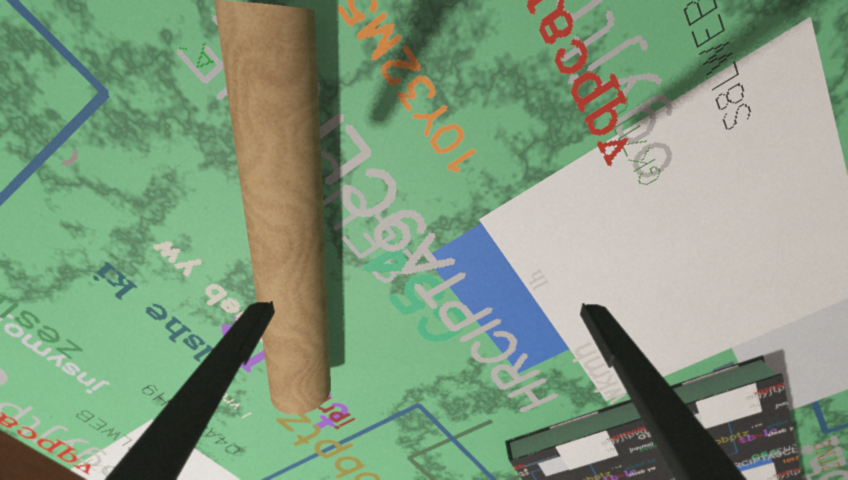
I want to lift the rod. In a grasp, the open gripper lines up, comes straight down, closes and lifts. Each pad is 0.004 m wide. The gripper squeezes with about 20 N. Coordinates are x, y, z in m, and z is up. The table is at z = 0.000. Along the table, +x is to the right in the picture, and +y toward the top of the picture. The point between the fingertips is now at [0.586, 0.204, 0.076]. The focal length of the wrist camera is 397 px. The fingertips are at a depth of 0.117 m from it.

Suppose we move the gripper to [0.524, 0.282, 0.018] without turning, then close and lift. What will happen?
It's held firmly, and lifts cleanly.

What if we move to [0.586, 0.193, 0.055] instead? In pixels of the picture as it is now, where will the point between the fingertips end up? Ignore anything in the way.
[427, 295]

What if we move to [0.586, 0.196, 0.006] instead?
[427, 228]

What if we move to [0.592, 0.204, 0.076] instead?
[446, 307]

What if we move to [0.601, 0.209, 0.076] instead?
[479, 293]

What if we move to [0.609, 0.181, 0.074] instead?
[497, 362]

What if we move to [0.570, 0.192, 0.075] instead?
[374, 336]
